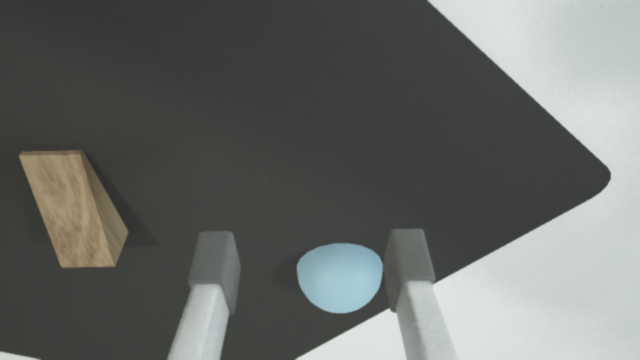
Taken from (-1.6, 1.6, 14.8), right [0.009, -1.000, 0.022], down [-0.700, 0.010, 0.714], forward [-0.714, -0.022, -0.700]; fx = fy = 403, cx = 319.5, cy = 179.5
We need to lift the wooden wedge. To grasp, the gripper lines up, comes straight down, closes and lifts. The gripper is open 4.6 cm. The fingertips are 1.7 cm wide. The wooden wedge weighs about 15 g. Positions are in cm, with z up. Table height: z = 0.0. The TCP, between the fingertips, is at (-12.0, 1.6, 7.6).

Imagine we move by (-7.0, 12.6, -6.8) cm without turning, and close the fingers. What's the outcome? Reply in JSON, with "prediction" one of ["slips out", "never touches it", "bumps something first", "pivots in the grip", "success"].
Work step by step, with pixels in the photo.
Open fingertips: (38, 222) and (124, 221)
Their height above the table: 0.8 cm
Way in: clear.
The fingers overlap it by 1.3 cm from their tips.
Width at the pads: 2.8 cm
Once gripped, the pads press on it head-on.
Weight: about 15 g
Center of mass: (81, 217), 0.4 cm horizontally from the middle of where it's gripped
The pads can hold that.
Answer: {"prediction": "success"}

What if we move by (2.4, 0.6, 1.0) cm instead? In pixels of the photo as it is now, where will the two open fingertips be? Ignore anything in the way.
(195, 228) and (379, 226)

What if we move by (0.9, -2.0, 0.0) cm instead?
(300, 232) and (456, 230)
